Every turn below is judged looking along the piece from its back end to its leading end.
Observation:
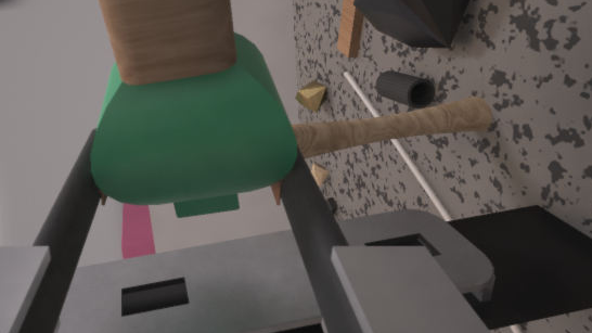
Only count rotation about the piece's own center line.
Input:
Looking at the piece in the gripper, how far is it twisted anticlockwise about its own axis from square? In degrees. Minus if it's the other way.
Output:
2.3

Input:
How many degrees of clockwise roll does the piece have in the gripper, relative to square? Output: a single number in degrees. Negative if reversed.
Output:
-2.3
